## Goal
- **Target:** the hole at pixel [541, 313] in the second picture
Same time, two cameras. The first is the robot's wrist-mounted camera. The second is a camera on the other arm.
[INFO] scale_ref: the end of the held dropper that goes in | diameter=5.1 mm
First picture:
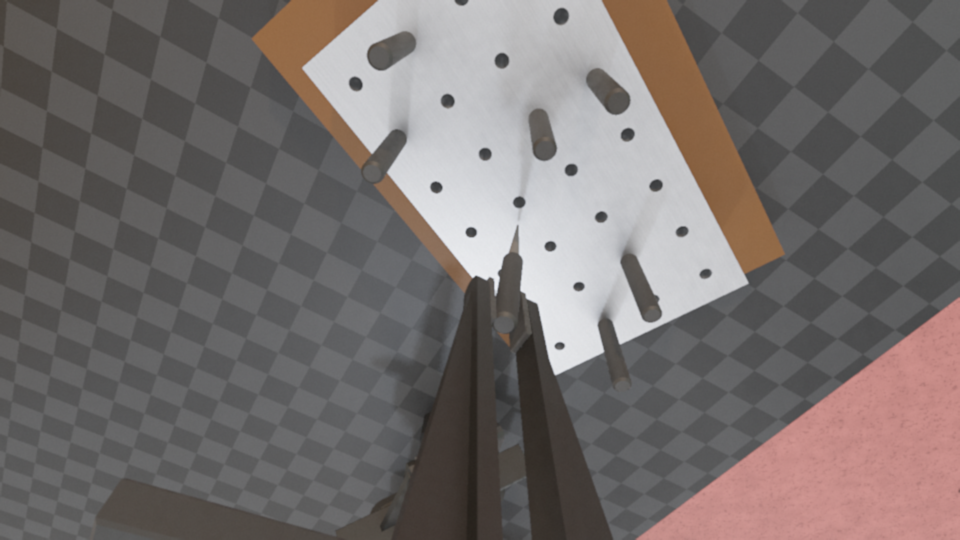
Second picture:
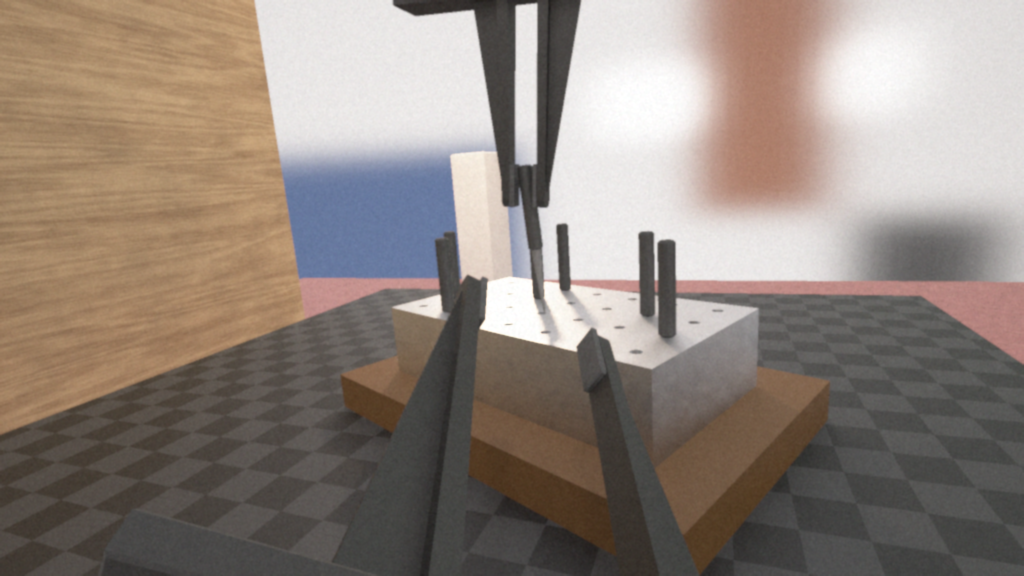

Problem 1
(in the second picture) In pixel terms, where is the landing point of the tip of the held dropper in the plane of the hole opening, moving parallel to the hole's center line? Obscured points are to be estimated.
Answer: [545, 317]

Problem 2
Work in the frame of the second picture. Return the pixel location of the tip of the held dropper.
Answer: [544, 314]

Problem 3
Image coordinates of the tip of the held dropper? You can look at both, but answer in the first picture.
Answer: [517, 225]

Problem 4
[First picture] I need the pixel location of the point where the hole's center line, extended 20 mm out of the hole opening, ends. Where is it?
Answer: [520, 221]

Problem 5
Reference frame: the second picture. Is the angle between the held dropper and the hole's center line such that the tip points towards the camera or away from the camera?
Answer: towards

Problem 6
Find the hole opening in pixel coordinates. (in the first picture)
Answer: [519, 202]

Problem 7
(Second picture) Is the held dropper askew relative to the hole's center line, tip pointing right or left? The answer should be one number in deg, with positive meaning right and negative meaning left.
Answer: 4.3

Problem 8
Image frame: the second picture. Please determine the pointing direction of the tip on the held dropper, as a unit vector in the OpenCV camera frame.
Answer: [0.14, 0.97, 0.17]

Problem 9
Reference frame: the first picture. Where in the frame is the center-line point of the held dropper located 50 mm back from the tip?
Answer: [510, 278]

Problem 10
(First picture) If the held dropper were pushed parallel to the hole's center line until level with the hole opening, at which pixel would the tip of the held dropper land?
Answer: [517, 223]

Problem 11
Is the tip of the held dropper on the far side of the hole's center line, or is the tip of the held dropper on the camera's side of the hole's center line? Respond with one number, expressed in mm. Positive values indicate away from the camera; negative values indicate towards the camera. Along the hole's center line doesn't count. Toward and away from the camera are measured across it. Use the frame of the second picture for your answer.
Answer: -10

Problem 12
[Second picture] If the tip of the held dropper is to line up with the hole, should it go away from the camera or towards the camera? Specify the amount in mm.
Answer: away, 10 mm

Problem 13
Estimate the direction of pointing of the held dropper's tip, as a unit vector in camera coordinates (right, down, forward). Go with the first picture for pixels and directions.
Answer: [0.12, -0.45, 0.88]

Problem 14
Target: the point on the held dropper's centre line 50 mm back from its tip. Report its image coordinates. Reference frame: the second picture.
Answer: [532, 221]

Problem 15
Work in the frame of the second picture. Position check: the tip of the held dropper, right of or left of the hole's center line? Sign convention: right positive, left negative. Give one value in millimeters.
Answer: 2

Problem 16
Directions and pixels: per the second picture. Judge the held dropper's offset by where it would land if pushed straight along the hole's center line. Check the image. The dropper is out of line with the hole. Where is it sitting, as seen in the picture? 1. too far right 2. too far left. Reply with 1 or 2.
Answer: 1

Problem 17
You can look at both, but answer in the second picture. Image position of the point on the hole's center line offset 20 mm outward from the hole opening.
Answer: [539, 278]

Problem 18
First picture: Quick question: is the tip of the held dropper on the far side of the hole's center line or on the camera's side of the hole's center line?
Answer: far side

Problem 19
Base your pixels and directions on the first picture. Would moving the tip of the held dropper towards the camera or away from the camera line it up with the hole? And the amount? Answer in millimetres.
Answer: towards, 10 mm
